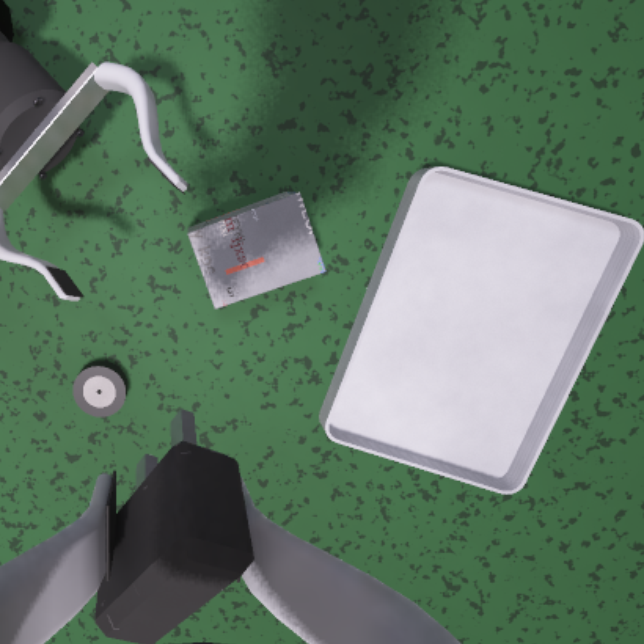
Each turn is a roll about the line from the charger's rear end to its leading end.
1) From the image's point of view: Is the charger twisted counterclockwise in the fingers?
No
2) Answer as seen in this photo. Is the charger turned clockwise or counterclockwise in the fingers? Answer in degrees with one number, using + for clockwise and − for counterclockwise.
27
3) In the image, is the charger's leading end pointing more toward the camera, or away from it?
Away
